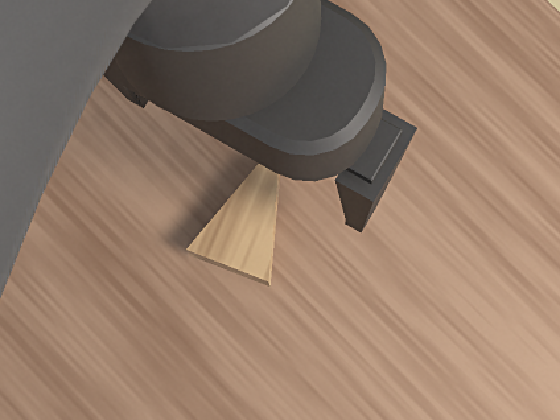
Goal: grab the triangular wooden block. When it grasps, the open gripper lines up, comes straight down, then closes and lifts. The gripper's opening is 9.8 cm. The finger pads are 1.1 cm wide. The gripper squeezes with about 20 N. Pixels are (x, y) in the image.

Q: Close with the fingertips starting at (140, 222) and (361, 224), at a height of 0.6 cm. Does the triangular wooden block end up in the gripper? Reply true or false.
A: true
